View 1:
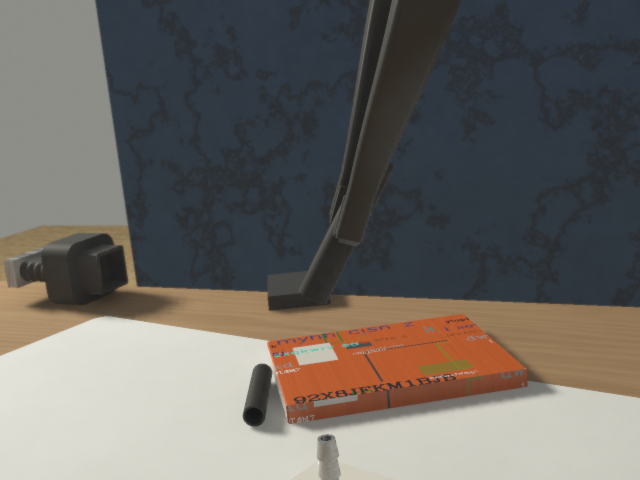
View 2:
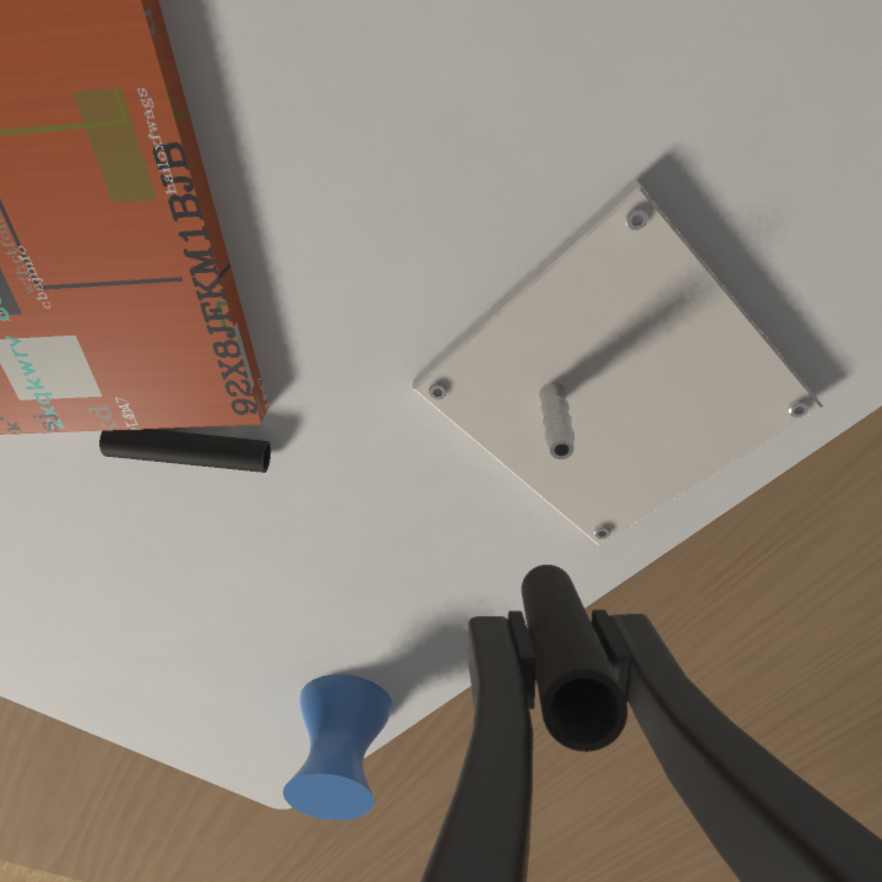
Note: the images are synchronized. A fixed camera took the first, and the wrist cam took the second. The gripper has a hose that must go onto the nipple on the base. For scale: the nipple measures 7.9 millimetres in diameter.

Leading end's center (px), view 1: (311, 297)
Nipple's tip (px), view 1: (326, 438)
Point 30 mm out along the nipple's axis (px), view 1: (318, 356)
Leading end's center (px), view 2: (547, 589)
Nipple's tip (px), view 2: (561, 449)
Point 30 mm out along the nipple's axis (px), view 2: (574, 528)
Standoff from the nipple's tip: 48.4 mm
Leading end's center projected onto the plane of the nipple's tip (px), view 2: (532, 448)
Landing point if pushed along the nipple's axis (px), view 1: (324, 428)
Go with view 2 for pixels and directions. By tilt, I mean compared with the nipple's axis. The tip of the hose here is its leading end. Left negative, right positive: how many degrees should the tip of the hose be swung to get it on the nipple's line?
4°
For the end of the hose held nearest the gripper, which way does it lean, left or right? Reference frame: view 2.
right
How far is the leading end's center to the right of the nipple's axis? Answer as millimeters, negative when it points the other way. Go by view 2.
-7.4
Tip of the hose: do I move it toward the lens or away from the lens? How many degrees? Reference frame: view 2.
Toward the lens, 31°
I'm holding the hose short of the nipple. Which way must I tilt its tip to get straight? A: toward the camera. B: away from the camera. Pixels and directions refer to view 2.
A
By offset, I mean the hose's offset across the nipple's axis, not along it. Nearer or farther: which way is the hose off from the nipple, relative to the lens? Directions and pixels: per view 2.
Nearer
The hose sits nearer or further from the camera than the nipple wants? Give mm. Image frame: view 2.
Nearer, 1.6 mm.
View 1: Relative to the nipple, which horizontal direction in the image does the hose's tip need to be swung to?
Right
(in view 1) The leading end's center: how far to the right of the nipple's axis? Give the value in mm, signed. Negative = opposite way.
-0.2
